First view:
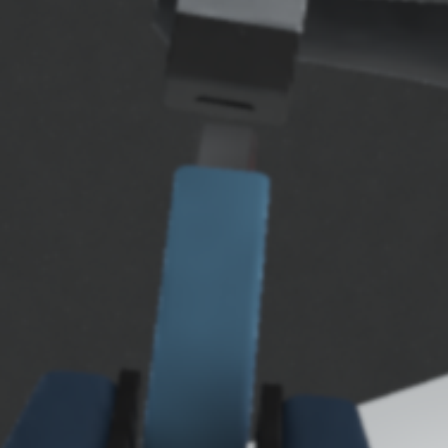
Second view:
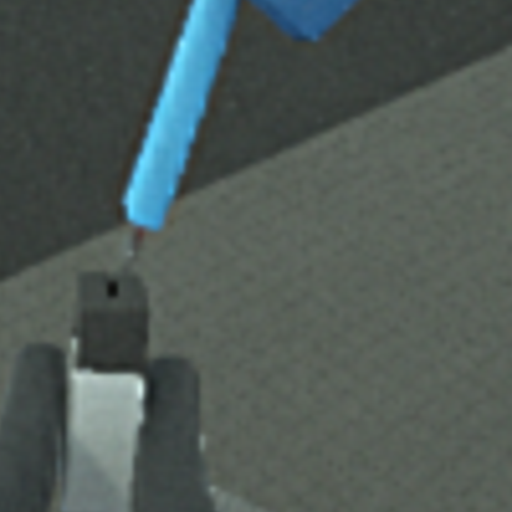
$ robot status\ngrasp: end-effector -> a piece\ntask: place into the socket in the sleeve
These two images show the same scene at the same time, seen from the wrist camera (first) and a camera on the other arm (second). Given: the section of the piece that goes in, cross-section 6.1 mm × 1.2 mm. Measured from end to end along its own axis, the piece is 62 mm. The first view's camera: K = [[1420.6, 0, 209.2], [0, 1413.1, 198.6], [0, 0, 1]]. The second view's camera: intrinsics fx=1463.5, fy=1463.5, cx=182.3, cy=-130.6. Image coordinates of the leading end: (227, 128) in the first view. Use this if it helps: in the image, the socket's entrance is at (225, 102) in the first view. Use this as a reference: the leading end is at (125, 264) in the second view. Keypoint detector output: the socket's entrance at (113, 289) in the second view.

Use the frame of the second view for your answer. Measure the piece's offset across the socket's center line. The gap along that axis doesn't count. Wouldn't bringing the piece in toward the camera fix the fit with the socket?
No

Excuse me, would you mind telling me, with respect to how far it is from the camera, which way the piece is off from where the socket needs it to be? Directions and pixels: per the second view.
Too near the camera

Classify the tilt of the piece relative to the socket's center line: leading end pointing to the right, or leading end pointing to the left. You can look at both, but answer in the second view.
Left

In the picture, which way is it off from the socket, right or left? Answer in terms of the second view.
right

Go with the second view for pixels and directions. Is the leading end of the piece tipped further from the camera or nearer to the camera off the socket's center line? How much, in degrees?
3° further

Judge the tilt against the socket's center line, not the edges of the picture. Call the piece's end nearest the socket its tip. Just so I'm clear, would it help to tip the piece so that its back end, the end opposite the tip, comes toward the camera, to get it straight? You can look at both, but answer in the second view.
No
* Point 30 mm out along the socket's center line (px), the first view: (172, 389)
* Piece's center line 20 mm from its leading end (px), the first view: (209, 302)
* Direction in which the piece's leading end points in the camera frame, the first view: [0.09, -0.82, 0.56]
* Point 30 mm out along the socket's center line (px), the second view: (139, 29)
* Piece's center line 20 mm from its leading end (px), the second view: (182, 101)
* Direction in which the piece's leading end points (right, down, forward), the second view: [-0.33, 0.94, 0.08]
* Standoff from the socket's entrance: 3.2 mm
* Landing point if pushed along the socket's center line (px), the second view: (122, 291)
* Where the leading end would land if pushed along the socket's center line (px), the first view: (232, 99)
